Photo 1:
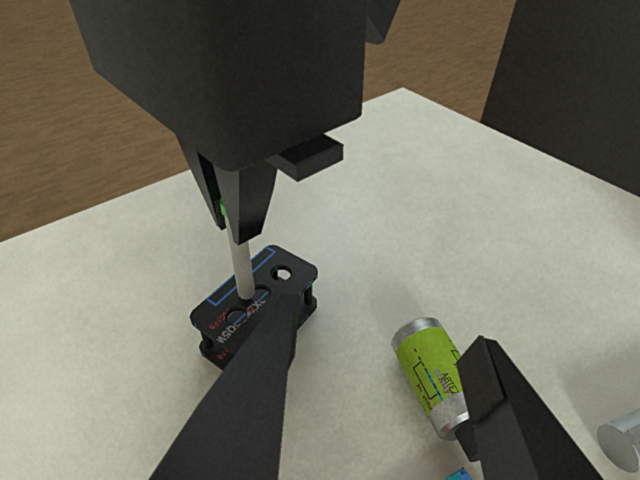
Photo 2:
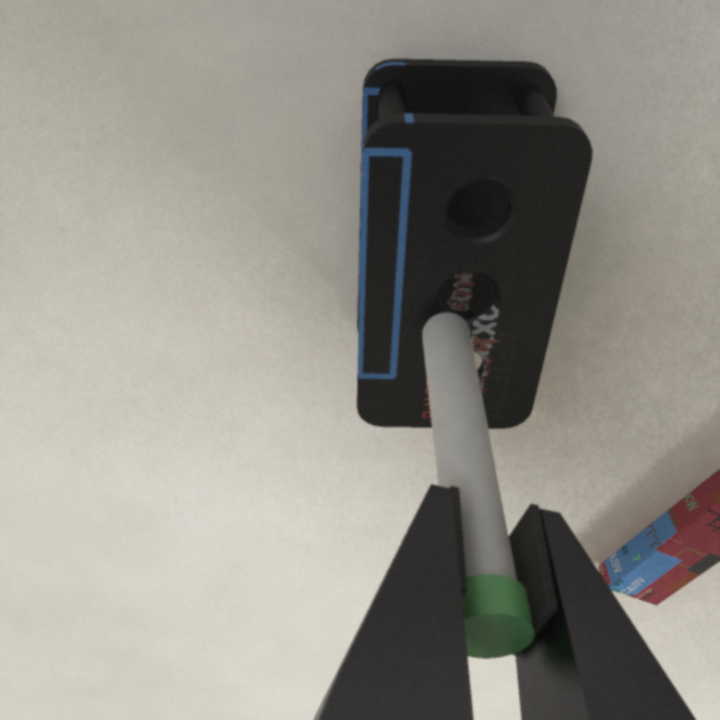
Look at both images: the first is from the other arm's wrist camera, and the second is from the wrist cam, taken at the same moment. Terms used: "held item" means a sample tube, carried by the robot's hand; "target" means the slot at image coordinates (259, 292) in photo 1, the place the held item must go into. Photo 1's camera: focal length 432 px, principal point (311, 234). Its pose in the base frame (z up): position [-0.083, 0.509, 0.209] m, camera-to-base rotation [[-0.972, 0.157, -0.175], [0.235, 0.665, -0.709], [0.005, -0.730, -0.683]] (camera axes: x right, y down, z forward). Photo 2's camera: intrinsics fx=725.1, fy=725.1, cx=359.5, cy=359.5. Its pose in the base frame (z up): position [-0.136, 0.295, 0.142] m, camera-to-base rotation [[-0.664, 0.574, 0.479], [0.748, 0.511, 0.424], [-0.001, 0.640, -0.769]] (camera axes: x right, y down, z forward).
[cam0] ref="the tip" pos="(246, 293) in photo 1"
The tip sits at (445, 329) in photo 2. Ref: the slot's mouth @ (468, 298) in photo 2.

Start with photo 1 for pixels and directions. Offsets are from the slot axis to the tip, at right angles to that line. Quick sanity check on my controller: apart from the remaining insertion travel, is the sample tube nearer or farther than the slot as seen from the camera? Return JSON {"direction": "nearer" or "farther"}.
{"direction": "nearer"}

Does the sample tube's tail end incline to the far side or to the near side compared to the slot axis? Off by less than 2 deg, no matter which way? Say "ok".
ok

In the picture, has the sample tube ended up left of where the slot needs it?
Yes

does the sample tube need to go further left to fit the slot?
no
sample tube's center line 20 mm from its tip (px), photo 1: (242, 267)
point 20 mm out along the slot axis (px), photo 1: (256, 267)
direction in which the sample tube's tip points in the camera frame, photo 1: [0.00, 0.73, 0.68]
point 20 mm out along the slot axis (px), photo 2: (481, 368)
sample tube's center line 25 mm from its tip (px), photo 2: (459, 424)
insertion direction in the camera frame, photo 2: [0.00, -0.64, 0.77]
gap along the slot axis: 2.3 mm
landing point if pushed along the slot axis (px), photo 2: (444, 322)
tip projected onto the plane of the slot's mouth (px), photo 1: (247, 296)

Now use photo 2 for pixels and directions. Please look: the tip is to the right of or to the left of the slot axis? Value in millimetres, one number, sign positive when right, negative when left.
-5.1

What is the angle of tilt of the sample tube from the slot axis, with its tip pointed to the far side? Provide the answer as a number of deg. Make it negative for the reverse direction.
0

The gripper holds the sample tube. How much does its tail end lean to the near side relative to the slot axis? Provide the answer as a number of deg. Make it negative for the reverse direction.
0

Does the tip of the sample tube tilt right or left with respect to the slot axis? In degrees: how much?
0 deg

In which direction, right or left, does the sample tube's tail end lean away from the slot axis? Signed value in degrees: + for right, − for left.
0
